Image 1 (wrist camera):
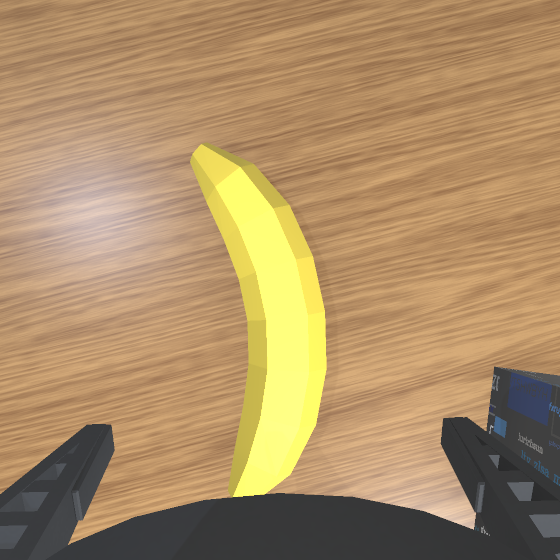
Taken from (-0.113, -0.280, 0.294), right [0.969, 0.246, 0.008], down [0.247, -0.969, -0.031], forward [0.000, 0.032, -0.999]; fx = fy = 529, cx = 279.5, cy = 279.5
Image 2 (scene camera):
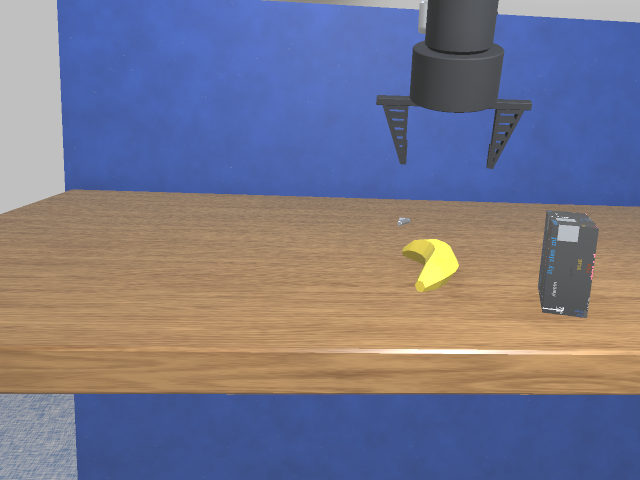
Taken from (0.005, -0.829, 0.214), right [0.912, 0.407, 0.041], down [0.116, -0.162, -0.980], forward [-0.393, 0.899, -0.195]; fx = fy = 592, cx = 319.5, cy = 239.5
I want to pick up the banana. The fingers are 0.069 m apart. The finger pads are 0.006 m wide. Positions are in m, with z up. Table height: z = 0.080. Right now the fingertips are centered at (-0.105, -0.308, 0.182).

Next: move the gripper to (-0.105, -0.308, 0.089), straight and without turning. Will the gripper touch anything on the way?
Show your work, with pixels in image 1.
Path of the gripper's tip: (277, 433) to (276, 371)
Height above the table: 0.102 m to 0.009 m
Nothing is in the way.
Answer: No.

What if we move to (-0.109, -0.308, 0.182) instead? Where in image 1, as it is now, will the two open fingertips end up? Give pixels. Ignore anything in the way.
(93, 432) and (421, 425)

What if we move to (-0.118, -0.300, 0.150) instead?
(111, 364) and (366, 360)

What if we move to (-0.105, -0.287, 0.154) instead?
(166, 331) and (426, 327)

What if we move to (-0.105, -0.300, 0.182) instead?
(123, 399) and (450, 393)

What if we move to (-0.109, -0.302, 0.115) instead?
(167, 362) and (372, 358)
